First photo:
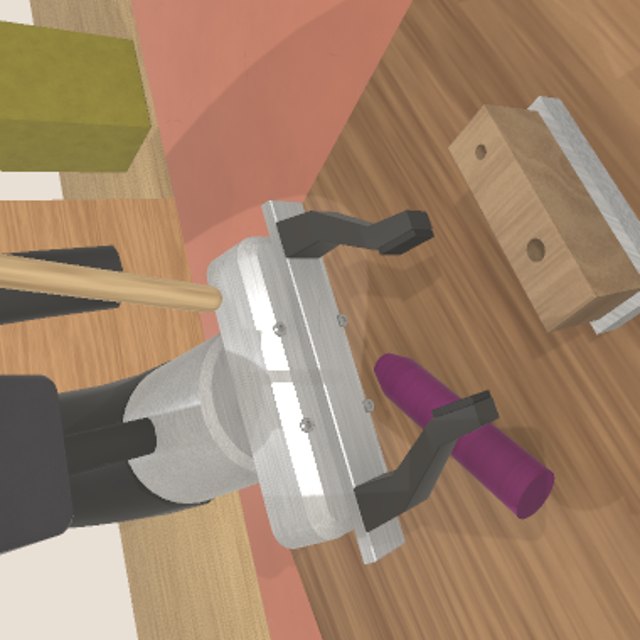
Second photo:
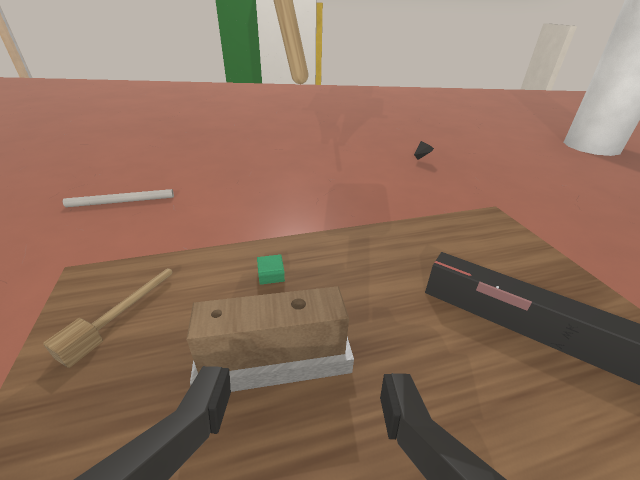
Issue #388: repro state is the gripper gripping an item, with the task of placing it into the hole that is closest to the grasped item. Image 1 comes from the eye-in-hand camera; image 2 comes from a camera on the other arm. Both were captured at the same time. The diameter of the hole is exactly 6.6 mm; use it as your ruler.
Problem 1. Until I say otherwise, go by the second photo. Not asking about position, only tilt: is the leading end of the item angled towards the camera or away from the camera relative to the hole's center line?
Towards
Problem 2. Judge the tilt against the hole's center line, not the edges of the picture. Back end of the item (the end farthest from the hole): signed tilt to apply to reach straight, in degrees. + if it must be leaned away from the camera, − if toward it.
-7°
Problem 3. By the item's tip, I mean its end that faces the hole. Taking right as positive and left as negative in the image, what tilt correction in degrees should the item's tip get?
-13°
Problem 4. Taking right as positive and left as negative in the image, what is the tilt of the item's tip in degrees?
13°
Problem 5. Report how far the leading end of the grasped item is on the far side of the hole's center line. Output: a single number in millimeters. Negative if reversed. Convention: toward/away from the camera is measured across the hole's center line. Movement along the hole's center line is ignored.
-1
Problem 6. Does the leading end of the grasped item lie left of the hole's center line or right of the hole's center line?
Right
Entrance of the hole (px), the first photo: [535, 250]
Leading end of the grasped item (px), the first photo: [220, 300]
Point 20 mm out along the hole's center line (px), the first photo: [486, 255]
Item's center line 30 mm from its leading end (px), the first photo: [24, 274]
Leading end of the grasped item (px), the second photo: [301, 83]
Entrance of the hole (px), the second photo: [298, 303]
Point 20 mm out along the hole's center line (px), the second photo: [297, 269]
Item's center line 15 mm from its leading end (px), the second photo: [287, 21]
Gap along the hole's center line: 90 mm
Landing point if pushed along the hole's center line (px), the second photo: [304, 304]
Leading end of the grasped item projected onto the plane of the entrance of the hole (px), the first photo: [538, 259]
